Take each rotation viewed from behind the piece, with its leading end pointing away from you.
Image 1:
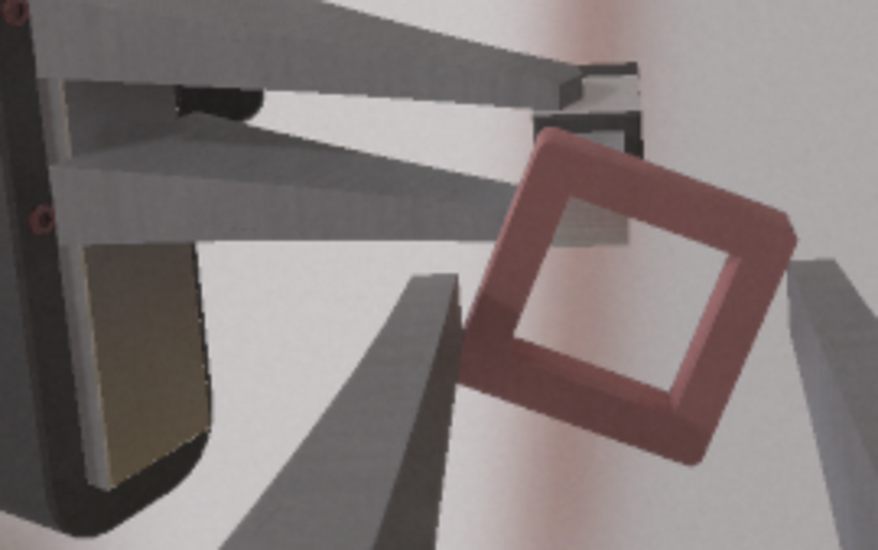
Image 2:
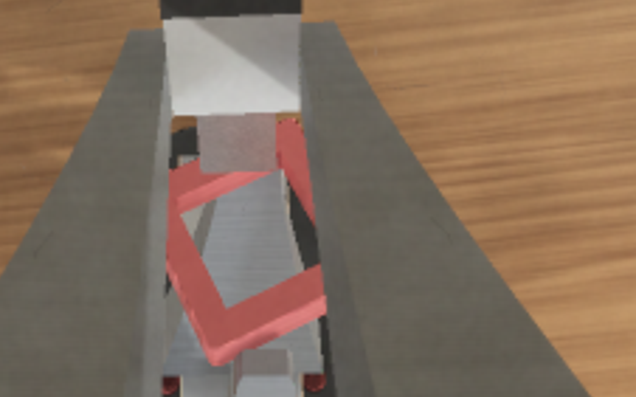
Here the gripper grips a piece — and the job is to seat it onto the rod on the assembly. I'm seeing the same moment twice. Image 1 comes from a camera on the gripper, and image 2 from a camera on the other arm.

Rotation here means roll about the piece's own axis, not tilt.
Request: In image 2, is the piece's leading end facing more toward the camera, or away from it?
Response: Toward
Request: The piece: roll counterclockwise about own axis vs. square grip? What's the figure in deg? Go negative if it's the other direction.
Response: -24
